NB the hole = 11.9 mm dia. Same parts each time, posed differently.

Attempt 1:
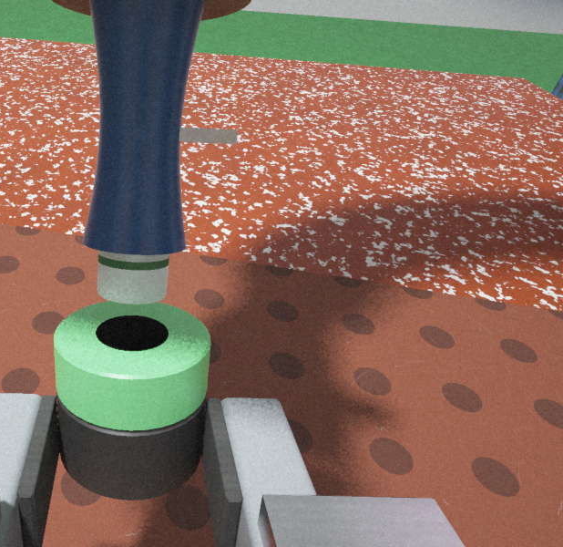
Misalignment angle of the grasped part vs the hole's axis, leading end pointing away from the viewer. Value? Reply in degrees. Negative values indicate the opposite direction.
-8.1

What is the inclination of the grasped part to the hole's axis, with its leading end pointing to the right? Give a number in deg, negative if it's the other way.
-2.0

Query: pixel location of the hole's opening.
(132,332)

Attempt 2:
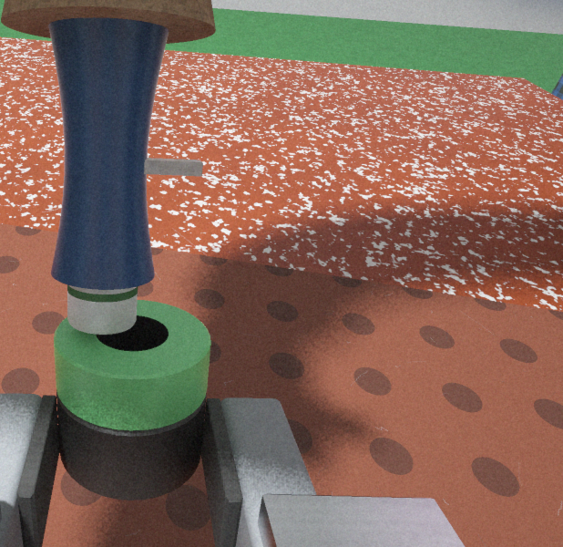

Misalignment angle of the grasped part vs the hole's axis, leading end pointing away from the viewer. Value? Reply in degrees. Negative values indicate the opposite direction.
-4.9

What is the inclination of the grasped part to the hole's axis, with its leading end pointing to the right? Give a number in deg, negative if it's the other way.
-1.7

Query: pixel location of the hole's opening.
(132,332)

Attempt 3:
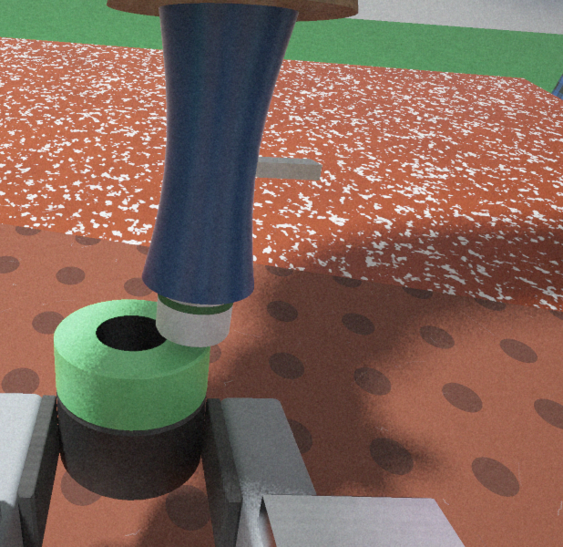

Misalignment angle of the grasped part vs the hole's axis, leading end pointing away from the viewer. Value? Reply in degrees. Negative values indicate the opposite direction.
0.5

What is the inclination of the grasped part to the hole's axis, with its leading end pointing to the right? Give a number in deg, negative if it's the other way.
-2.1

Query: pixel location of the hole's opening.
(132,332)

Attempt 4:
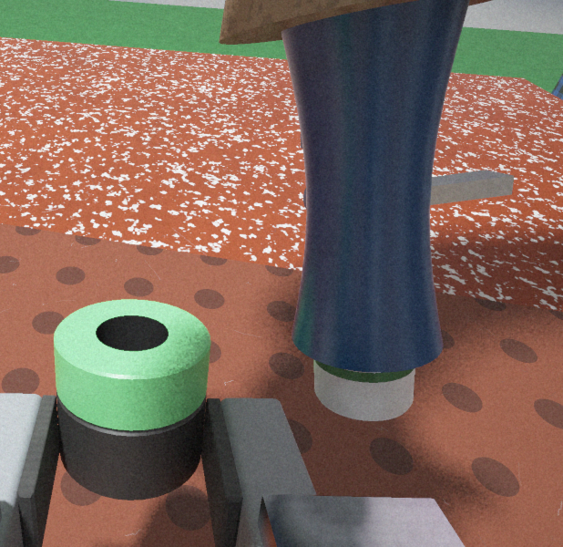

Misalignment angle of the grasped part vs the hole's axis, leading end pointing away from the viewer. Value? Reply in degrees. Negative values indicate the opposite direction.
-1.0

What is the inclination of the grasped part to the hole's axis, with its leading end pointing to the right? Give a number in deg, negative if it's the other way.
9.1

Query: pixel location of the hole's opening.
(132,332)

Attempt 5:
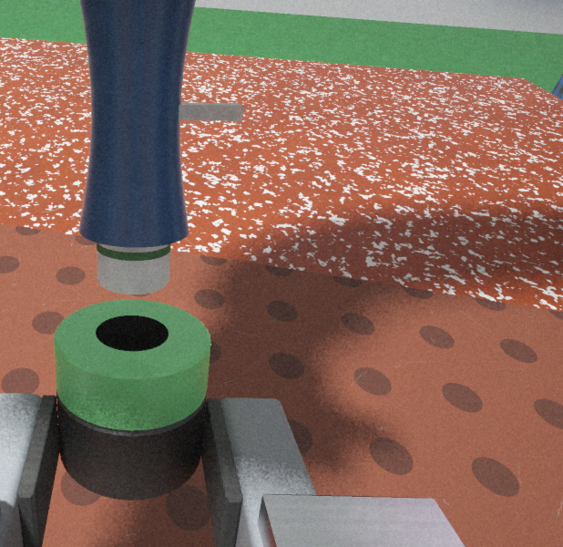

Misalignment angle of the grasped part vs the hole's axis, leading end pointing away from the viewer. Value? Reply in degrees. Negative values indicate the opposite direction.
0.0

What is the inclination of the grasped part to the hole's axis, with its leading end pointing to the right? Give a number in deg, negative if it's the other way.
0.0

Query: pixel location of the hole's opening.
(132,332)

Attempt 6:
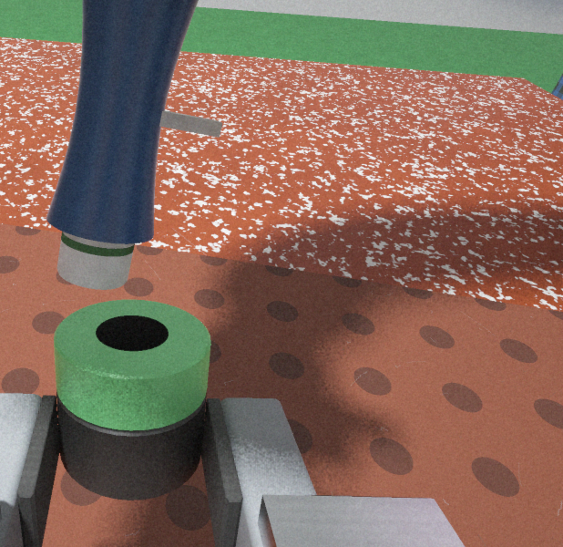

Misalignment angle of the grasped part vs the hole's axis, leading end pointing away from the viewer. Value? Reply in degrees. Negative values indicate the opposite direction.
-1.3

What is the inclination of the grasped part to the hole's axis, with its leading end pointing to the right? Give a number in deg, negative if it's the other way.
-9.8

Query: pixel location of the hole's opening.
(132,332)

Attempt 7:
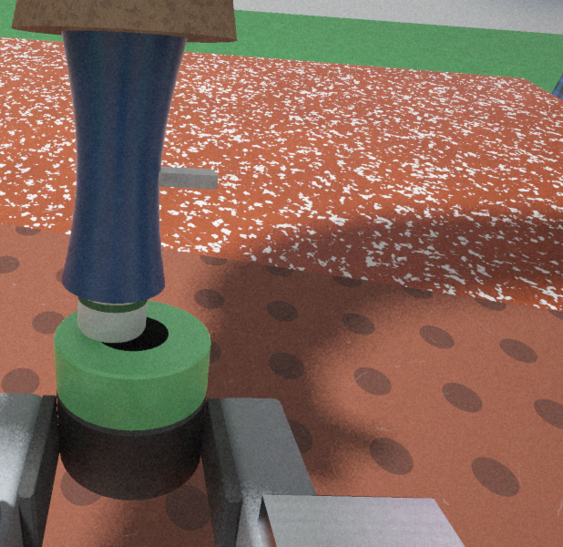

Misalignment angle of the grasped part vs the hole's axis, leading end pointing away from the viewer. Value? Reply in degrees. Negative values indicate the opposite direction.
0.8

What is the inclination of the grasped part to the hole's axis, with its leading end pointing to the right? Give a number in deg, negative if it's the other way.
-2.4

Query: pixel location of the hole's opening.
(132,332)

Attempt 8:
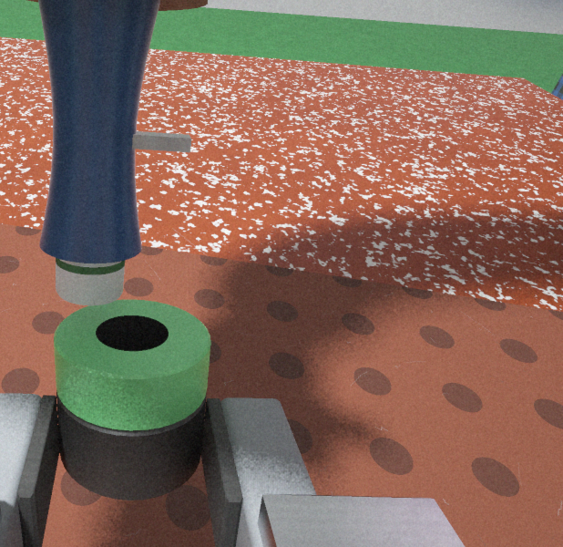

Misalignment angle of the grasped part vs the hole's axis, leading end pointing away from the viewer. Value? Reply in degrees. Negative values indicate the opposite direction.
0.3

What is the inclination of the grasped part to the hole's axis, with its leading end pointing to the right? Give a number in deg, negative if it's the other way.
-2.8

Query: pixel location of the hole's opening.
(132,332)
